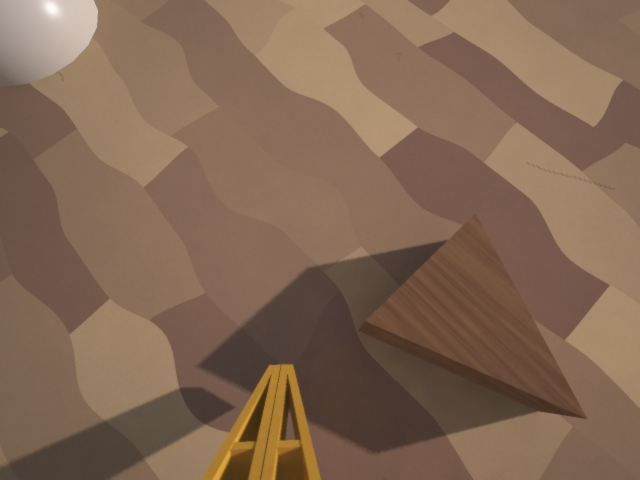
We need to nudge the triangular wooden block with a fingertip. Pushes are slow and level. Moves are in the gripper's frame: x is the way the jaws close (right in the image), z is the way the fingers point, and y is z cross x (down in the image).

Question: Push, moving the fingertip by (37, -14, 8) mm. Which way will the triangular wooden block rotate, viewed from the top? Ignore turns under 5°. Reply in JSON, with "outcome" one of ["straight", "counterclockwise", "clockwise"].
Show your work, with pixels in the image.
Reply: The push goes from (281, 379) to (423, 310).
In the image, it goes mostly right.
The center of mass is at (458, 317).
The push's line passes above the center of mass.
Pushing right, above the center of mass, turns it clockwise.
Answer: {"outcome": "clockwise"}

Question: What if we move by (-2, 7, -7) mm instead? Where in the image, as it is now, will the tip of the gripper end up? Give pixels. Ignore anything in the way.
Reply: (273, 422)
